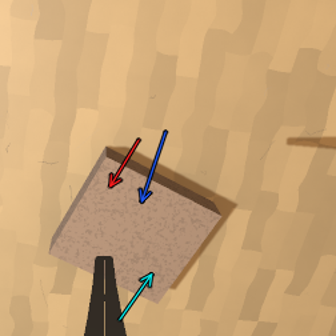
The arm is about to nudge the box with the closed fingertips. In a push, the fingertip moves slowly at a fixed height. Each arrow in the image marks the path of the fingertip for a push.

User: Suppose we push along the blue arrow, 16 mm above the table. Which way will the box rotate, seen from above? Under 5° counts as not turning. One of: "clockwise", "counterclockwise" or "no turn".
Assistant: no turn
